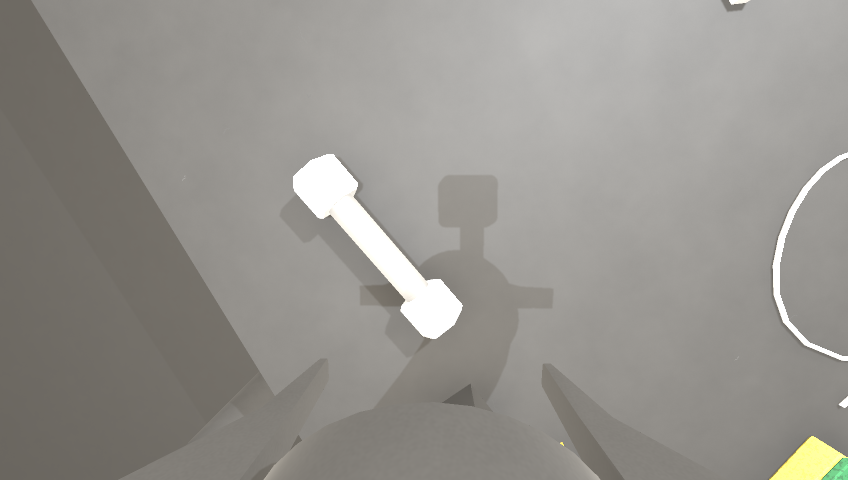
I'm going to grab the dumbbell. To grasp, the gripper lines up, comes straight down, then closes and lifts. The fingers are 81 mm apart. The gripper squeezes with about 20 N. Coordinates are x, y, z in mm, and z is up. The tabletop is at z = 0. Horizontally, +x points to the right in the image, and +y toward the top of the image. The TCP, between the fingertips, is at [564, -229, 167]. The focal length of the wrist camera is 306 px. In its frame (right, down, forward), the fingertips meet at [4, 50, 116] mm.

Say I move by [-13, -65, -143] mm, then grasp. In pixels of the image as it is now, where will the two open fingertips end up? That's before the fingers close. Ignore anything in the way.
[373, 345] and [465, 347]

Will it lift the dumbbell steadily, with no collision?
No.
